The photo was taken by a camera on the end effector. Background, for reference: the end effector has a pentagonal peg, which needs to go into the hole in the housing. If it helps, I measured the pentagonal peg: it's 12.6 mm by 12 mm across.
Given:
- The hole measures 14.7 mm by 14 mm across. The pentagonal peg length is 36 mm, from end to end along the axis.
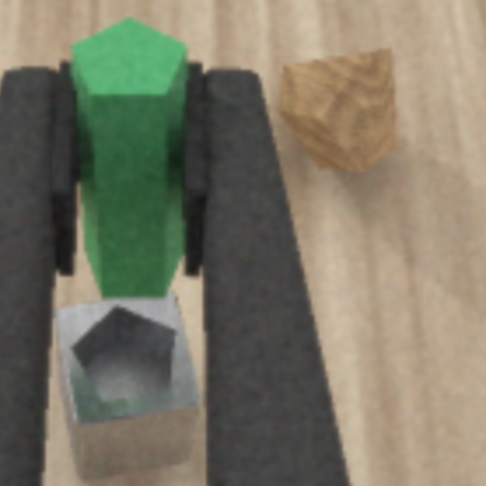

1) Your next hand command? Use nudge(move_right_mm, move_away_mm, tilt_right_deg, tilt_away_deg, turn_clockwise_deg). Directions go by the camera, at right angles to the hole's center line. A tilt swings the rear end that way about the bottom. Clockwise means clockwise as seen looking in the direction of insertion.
nudge(-0.3, -5.0, 3, -10, -12)
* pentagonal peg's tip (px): (134, 264)
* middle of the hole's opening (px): (126, 354)
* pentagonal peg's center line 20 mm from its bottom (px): (131, 159)
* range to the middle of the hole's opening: 18.2 cm
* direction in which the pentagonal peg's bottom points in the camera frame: [0.01, 0.77, 0.63]
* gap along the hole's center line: 17.0 mm
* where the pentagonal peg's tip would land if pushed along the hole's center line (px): (130, 321)
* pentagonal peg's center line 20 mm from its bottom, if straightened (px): (138, 182)
